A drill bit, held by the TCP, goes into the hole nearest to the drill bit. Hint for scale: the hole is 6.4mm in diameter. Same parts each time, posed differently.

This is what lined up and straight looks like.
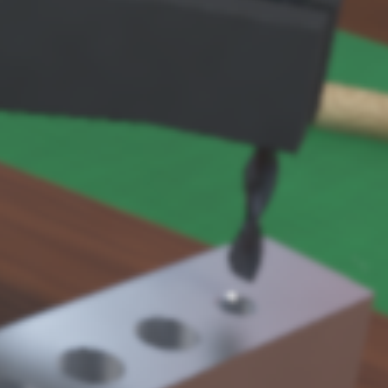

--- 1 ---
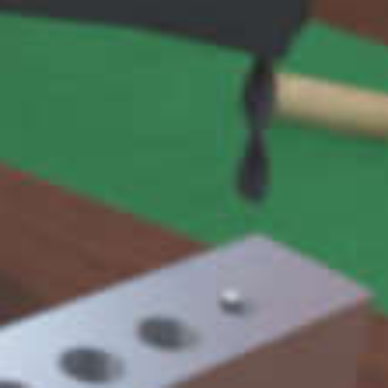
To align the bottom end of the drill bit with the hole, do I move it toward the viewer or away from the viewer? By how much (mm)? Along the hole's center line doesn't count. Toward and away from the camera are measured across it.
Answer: toward, 1.0 mm

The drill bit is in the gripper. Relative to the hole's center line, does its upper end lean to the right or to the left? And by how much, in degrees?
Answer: left, 5°
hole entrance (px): [235, 305]
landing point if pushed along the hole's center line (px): [231, 301]
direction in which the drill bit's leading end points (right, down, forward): [-0.02, 0.94, 0.34]

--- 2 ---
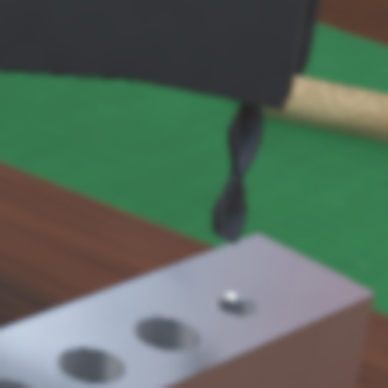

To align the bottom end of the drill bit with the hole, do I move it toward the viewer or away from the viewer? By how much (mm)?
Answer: toward, 0.9 mm

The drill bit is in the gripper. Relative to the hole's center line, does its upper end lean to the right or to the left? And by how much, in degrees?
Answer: right, 1°
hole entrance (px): [235, 305]
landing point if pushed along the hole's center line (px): [213, 298]
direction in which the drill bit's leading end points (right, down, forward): [-0.14, 0.94, 0.31]

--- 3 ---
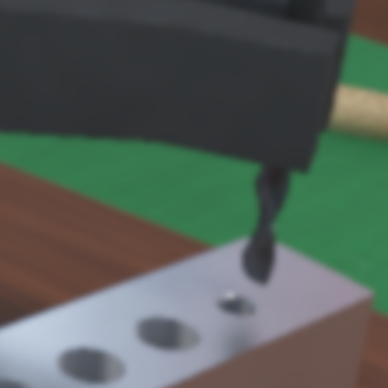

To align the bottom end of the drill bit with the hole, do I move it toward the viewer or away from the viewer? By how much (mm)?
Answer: toward, 0.9 mm

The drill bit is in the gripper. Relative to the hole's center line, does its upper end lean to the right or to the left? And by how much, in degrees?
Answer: 0°
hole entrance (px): [235, 305]
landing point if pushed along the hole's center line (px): [249, 305]
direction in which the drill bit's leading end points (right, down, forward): [-0.08, 0.87, 0.48]

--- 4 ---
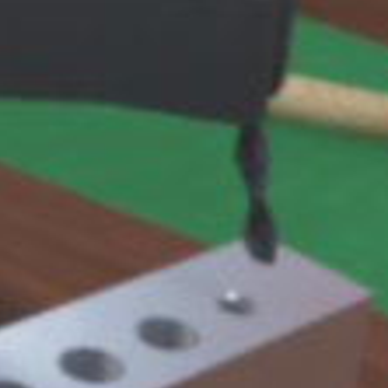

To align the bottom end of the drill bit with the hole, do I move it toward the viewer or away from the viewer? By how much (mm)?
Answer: away, 1.9 mm

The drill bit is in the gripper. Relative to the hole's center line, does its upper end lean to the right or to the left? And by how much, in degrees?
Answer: left, 15°
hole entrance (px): [235, 305]
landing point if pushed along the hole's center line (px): [251, 313]
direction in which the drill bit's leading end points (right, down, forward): [0.15, 0.92, 0.37]

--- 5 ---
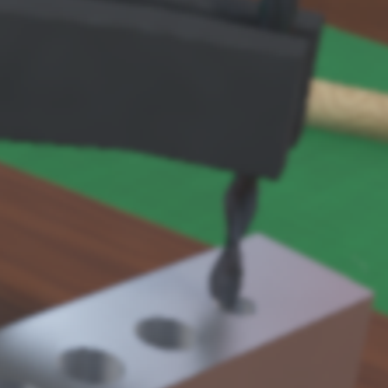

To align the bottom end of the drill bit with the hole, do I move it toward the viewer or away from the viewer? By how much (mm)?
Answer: away, 2.2 mm

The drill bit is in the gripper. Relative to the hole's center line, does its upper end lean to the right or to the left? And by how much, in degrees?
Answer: 0°
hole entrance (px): [235, 305]
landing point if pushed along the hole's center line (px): [220, 308]
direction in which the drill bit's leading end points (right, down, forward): [-0.12, 0.92, 0.37]
